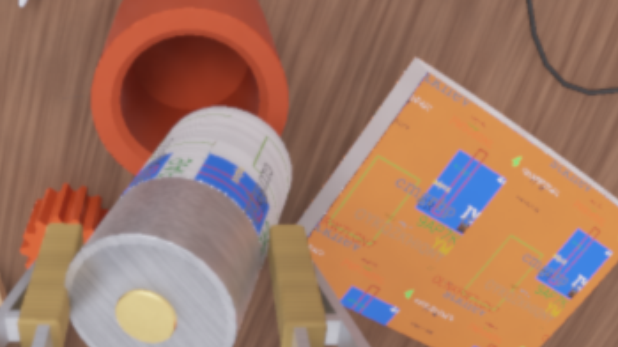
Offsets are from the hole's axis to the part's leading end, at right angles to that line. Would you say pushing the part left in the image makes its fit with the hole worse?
No
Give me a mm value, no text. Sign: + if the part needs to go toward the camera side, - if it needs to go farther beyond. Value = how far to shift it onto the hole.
16
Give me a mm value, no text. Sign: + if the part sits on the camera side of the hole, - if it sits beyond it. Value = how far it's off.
-16
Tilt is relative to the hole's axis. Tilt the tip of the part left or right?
Left
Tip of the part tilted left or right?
Right
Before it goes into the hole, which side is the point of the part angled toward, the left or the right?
It's angled toward the right.
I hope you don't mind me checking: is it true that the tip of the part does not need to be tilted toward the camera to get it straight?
No
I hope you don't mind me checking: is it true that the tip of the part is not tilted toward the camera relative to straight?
Yes
